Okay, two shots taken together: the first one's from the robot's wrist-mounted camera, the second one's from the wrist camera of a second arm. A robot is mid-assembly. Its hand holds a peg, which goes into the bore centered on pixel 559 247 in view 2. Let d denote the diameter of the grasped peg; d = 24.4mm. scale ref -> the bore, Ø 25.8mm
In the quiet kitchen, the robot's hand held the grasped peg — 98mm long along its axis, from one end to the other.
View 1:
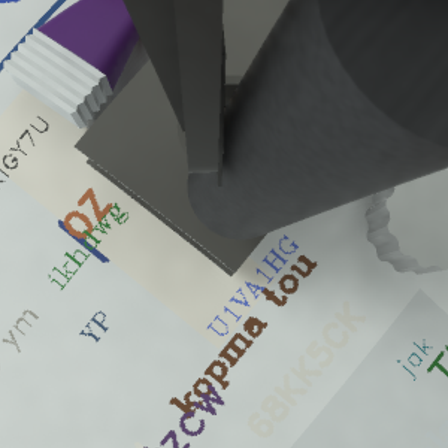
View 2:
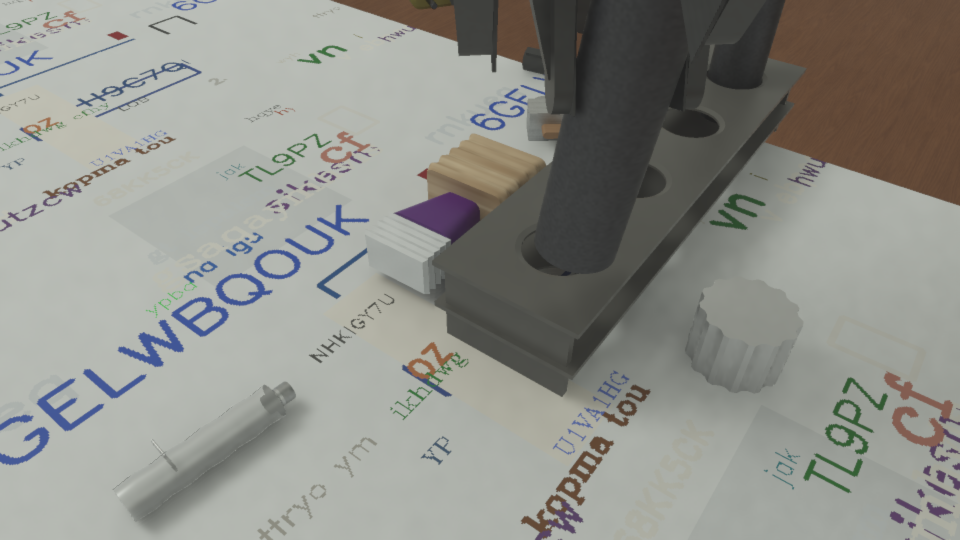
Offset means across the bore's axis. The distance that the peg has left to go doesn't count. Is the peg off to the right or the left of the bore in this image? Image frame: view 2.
The right
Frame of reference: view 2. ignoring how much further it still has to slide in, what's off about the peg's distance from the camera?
it's too close
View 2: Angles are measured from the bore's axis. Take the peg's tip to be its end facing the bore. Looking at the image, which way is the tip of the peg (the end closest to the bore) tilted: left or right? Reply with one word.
left
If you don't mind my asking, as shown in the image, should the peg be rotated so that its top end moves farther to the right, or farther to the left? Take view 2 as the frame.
Its top end should move 7° farther to the left.
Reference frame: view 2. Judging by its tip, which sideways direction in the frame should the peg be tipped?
Right
